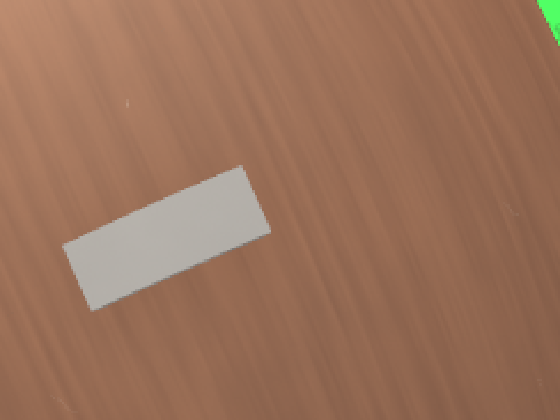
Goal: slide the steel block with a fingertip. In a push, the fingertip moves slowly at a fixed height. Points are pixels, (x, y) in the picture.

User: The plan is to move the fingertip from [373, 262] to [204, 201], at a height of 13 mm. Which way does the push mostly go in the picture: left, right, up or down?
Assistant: left

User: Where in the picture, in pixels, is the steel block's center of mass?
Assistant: [167, 239]

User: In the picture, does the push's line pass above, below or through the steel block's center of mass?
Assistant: Above it

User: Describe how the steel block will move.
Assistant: It slides, and turns counterclockwise by about 20° (seen from above).
